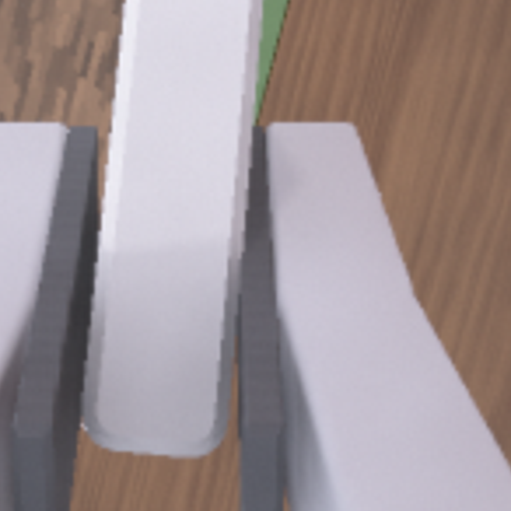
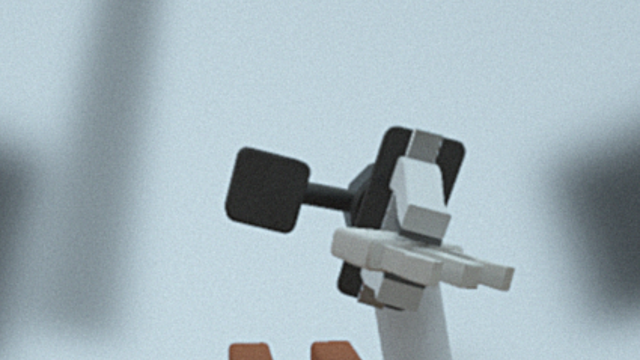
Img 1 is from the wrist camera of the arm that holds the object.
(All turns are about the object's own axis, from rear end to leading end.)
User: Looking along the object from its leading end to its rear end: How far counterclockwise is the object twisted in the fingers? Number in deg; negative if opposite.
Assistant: 5
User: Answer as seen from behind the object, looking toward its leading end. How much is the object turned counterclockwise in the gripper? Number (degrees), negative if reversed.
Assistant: -5
